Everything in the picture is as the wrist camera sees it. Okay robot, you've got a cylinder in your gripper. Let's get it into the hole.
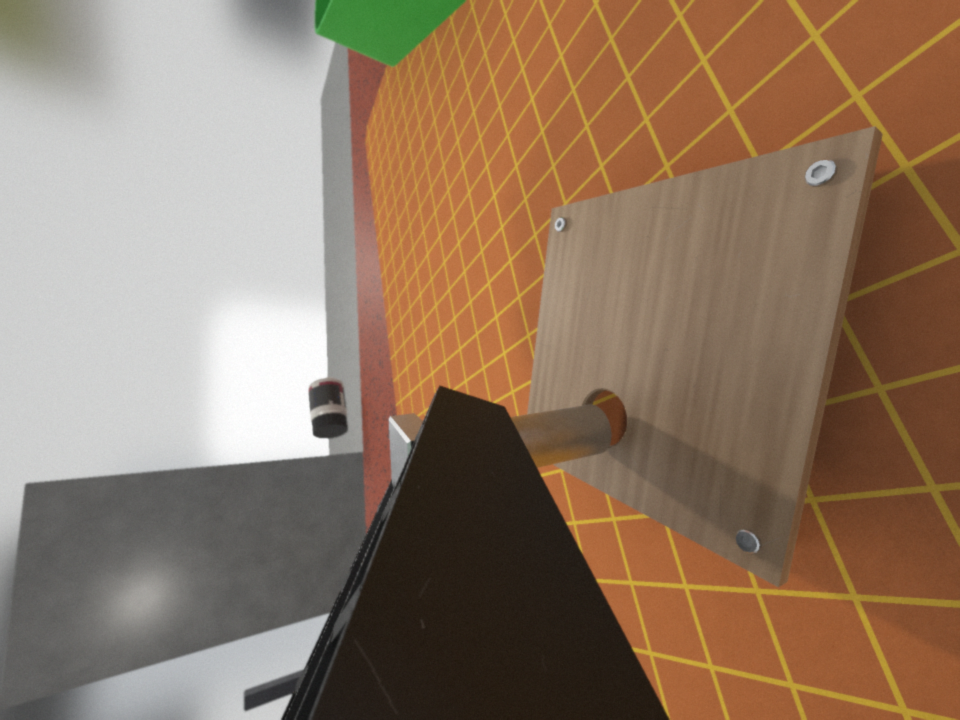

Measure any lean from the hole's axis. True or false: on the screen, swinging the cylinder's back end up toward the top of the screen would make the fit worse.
False
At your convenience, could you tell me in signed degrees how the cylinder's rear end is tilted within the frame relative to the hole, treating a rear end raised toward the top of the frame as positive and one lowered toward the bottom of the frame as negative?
-4.6°
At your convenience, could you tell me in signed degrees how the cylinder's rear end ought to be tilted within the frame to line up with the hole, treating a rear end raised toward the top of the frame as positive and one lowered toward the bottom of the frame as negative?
+4.6°
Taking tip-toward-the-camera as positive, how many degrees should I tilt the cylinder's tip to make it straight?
-8.3 degrees
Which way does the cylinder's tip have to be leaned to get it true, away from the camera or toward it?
Away
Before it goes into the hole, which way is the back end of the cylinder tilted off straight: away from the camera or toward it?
The back end is tilted 8.3° away from the camera.
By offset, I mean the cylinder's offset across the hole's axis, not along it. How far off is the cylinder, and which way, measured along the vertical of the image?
3 mm toward the bottom
